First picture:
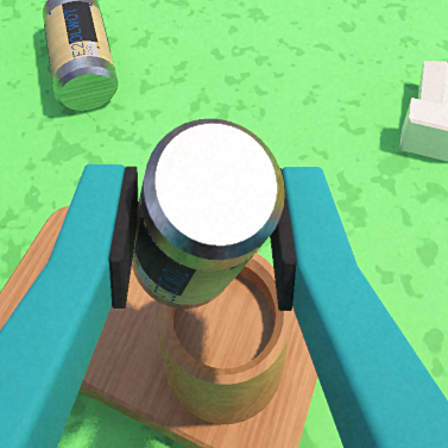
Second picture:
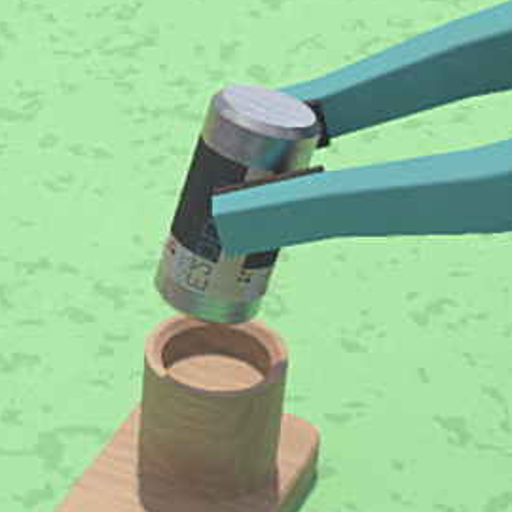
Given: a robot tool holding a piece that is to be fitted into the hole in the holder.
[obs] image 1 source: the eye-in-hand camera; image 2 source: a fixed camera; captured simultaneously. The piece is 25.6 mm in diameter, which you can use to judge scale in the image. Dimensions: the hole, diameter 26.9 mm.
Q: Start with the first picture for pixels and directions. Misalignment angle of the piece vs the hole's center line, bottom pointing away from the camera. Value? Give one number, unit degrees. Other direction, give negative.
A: +13
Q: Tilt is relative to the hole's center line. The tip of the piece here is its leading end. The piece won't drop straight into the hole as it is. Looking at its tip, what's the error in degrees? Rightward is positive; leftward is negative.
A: -9°
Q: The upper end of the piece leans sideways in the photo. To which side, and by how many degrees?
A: Right, 9°
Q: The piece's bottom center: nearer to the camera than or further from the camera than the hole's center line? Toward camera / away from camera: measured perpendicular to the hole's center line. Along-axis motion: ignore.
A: Further
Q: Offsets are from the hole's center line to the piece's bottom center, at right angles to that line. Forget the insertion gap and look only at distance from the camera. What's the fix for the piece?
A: Move it toward the camera.
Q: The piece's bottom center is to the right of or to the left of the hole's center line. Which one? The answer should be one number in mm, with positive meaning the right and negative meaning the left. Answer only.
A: -9
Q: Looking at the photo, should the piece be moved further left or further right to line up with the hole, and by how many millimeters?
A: Further right, 9 mm
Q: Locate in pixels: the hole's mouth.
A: (223, 308)
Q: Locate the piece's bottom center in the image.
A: (182, 252)
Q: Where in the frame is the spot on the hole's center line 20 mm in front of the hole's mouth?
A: (223, 273)
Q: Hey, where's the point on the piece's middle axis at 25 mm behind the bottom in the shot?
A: (196, 222)
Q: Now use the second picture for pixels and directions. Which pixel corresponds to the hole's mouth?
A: (216, 351)
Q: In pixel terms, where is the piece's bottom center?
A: (203, 302)
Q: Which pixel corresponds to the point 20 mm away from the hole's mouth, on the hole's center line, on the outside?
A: (223, 284)
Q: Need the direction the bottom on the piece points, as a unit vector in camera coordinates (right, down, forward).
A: [-0.24, 0.85, 0.48]
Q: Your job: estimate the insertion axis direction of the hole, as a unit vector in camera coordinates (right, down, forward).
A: [-0.01, 0.79, 0.62]
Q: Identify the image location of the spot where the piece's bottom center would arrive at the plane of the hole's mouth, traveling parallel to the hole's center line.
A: (197, 374)
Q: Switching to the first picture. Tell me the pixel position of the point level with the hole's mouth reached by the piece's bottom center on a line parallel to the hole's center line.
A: (186, 290)
